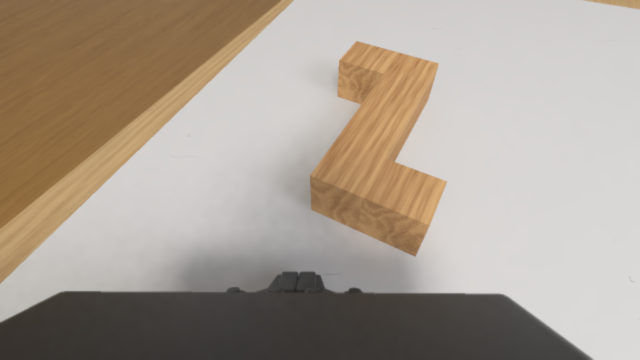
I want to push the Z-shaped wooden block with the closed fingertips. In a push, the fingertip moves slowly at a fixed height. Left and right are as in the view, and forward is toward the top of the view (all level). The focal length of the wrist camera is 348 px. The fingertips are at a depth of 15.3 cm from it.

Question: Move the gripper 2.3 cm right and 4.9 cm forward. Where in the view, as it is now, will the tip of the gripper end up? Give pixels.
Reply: (346, 198)

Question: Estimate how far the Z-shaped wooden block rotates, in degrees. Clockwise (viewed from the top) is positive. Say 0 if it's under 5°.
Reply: 0
